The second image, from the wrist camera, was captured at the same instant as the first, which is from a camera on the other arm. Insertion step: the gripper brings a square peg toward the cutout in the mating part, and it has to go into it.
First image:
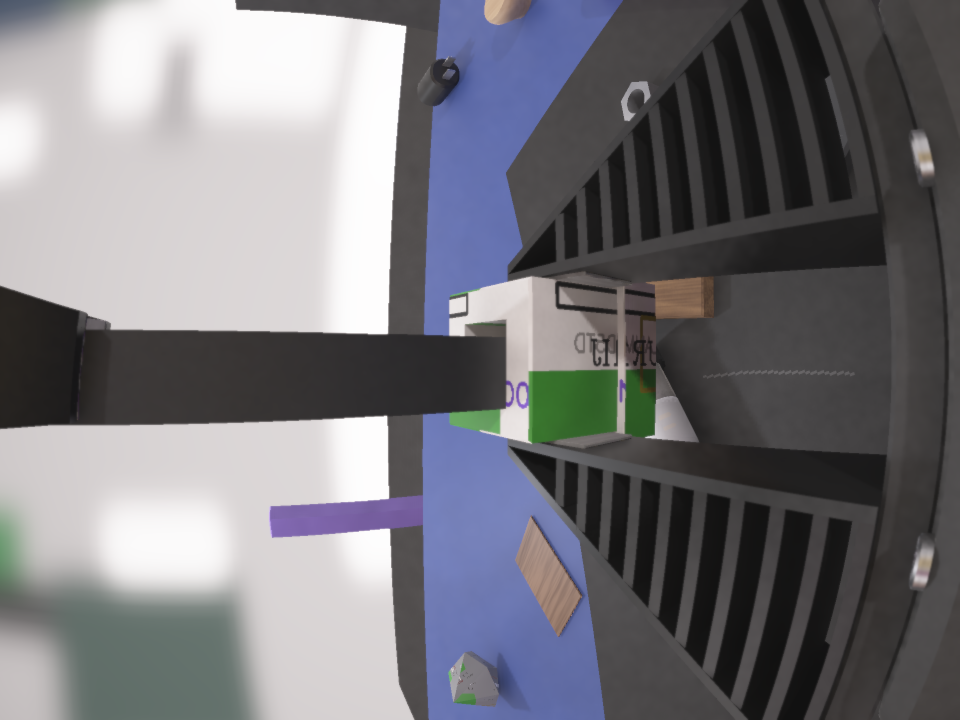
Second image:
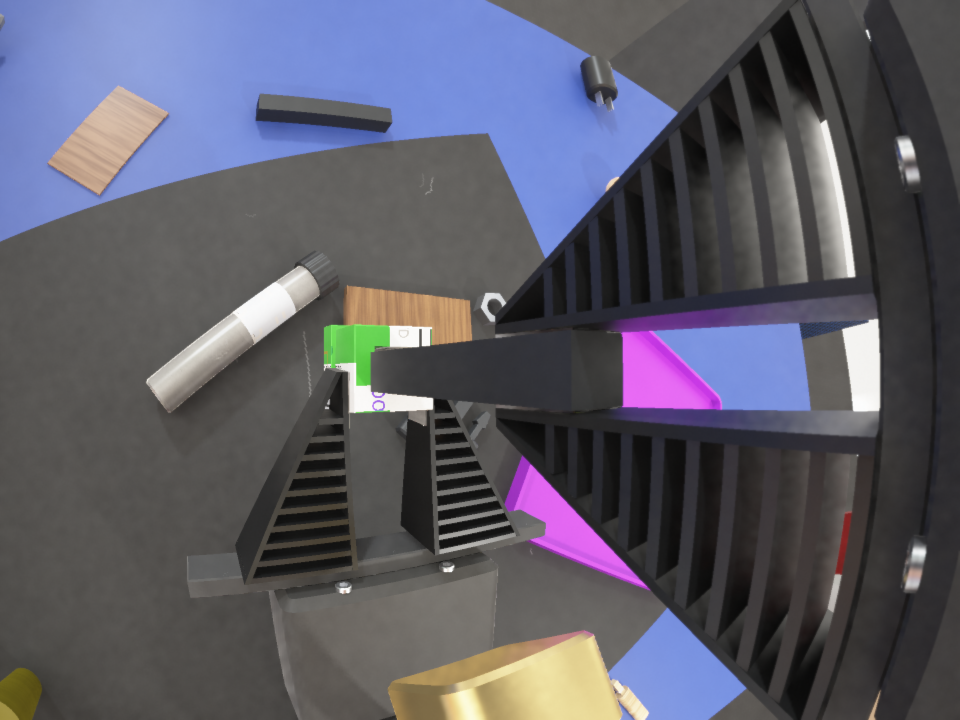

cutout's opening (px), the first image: x=484, y=360
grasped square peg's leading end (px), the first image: x=486, y=372
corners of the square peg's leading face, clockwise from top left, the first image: x=468, y=339, x=506, y=337, x=506, y=409, x=468, y=403
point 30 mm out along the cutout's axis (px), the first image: x=293, y=360
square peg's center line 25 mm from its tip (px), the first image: x=330, y=374
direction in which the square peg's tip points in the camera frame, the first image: [0.84, 0.00, 0.54]
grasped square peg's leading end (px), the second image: x=388, y=371
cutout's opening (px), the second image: x=395, y=368
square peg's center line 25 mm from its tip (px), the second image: x=430, y=371
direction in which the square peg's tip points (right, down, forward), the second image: [-0.54, 0.02, 0.84]
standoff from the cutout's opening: 0 mm
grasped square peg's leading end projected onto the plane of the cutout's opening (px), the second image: x=388, y=371
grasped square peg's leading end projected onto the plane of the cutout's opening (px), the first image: x=487, y=372
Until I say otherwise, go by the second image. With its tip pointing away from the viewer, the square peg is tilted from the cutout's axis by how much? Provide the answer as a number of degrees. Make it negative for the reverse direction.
0
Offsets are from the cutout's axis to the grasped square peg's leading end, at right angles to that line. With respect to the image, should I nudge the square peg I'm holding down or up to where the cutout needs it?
up
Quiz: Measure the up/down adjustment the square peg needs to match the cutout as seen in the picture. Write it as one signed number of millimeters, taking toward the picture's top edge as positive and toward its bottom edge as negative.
+1 mm
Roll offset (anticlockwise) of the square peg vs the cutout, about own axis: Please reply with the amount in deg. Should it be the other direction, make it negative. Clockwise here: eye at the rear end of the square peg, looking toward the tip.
0
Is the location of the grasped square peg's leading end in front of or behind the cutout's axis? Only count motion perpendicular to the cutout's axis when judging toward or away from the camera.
in front
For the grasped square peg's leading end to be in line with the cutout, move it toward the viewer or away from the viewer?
away
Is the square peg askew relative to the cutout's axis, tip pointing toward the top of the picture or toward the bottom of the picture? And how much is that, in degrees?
0°
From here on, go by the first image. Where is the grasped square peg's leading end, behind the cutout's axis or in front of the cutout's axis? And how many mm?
in front, 1 mm
